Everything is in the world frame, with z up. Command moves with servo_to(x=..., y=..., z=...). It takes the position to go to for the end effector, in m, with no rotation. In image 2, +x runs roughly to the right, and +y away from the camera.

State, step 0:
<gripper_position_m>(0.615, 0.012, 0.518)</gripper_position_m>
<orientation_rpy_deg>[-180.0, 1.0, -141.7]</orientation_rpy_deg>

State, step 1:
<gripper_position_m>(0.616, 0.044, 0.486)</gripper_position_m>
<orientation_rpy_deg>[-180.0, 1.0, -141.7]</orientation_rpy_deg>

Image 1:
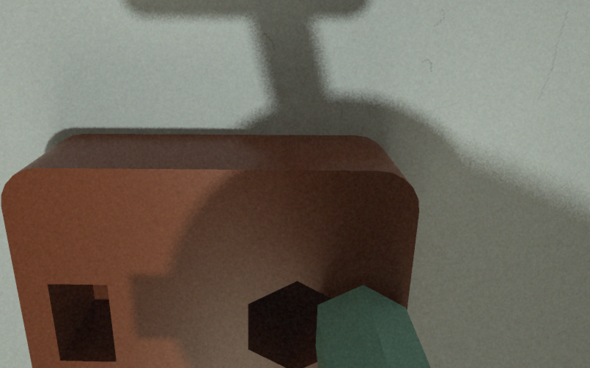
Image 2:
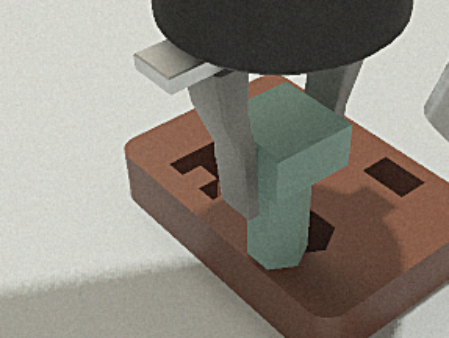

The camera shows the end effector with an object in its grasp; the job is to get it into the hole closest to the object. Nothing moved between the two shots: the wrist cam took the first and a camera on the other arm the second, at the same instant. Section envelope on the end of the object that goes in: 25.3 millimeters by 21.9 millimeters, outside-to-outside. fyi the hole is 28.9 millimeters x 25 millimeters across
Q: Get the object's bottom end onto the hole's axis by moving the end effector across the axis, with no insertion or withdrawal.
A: servo_to(x=0.627, y=0.056, z=0.486)
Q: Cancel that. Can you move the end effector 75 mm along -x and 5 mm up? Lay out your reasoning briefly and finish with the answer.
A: Now at (0.616, 0.044, 0.486)
Move by (-0.075, 0.000, 0.005)
x: 0.616 - 0.075 = 0.541
y: 0.044 + 0.000 = 0.044
z: 0.486 + 0.005 = 0.491
Answer: servo_to(x=0.541, y=0.044, z=0.491)
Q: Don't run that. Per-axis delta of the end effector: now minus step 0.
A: (0.001, 0.032, -0.032)
